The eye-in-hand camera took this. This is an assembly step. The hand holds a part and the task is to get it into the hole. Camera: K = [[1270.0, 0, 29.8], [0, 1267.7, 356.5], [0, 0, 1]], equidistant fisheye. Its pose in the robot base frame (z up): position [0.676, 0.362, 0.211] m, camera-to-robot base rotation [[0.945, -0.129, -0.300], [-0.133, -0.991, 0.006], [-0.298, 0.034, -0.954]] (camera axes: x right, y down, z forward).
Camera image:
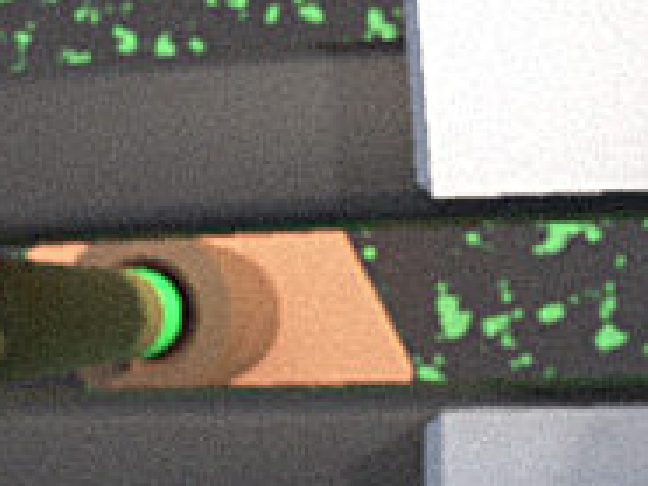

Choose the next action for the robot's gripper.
It's lined up and straight, so push it straight in.

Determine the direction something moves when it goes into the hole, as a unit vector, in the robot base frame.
[0.00, 0.00, -1.00]

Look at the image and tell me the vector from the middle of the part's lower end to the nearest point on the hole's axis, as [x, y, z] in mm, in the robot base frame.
[0.0, 0.0, 0.0]
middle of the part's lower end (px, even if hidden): [138, 314]
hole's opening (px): [142, 314]
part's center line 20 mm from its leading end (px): [95, 315]
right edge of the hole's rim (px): [190, 314]
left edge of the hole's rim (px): [94, 314]
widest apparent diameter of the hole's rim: 98 px
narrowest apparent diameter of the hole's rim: 95 px
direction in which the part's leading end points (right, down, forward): [0.31, -0.04, 0.95]
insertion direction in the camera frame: [0.30, -0.03, 0.95]

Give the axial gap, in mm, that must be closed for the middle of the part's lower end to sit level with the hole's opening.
Unclear from nearly end-on: roughly 0 to 7 mm. A side view would help.
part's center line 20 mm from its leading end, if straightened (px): [97, 314]
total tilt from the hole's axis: 1°
